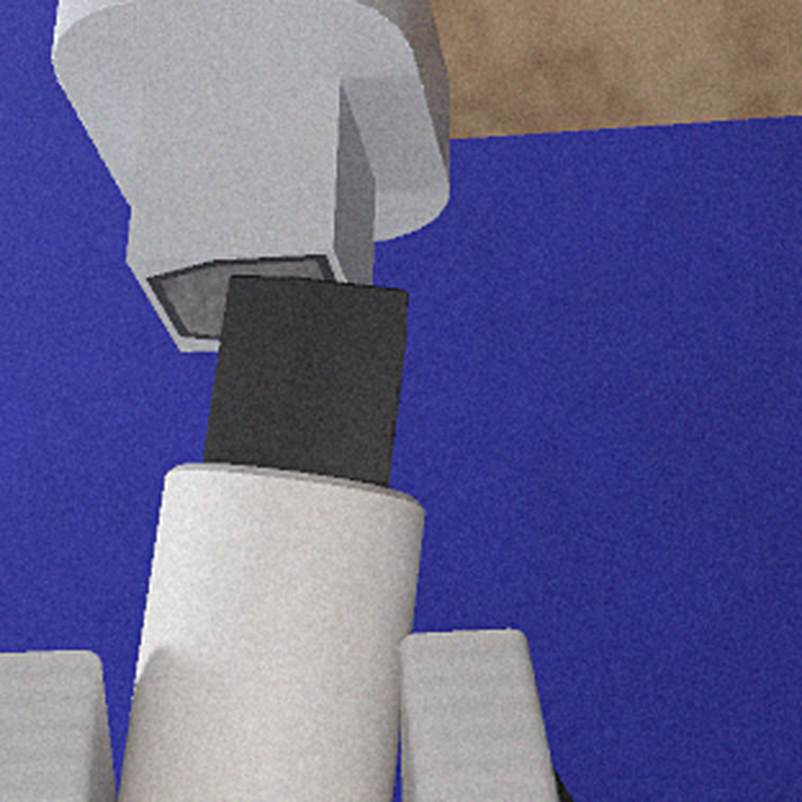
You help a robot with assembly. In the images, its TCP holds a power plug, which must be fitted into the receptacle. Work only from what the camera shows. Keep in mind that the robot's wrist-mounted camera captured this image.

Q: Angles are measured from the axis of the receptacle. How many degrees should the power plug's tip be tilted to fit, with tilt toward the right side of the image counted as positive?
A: -5°

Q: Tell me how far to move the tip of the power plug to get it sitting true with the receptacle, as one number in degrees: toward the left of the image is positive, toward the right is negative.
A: 5°

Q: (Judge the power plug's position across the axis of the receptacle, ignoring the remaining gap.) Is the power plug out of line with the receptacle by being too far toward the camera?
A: Yes

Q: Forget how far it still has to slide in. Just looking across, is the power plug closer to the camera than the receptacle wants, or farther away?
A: closer

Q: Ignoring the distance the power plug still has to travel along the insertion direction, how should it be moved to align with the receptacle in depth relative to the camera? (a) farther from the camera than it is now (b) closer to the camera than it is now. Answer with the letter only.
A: a

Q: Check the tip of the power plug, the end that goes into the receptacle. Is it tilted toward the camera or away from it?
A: Toward the camera

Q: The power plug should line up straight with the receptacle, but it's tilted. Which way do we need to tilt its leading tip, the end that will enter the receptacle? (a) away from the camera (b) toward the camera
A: a

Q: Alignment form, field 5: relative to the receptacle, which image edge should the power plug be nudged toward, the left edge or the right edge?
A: Left edge

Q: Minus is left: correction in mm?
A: -5.1 mm

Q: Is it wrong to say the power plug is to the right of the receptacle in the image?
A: No
